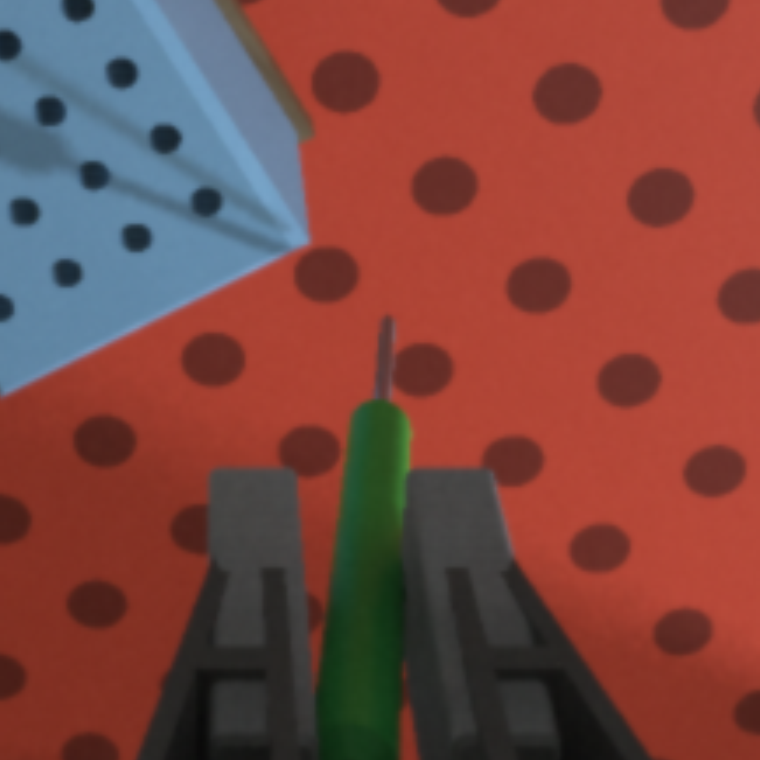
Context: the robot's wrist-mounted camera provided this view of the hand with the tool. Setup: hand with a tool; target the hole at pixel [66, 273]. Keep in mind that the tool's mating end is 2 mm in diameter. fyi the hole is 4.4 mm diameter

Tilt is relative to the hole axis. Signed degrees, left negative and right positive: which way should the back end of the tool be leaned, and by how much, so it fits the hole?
+9°

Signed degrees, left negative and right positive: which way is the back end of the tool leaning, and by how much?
-9°

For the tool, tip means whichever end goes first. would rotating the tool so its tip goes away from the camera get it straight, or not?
no

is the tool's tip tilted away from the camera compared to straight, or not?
yes

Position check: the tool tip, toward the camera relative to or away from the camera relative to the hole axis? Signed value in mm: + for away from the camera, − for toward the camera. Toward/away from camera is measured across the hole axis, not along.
2.7
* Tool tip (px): [388, 315]
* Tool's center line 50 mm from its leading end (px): [372, 519]
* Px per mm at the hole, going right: 7.5
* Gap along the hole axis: 6.7 mm
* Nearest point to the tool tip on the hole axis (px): [61, 304]
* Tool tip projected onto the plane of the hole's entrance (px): [382, 284]
